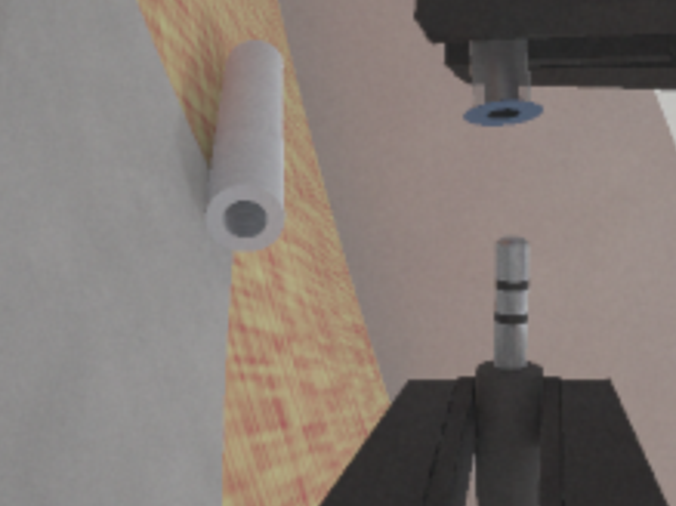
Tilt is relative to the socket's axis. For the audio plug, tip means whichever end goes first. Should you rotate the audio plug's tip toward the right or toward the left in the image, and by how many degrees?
Toward the left, 7°
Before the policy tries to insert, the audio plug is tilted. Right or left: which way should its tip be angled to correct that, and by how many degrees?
Left, 7 degrees
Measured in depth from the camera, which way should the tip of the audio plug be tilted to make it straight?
Away from the camera
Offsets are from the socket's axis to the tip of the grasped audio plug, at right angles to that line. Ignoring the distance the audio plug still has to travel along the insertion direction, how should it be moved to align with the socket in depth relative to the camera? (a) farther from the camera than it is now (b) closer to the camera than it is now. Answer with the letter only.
a
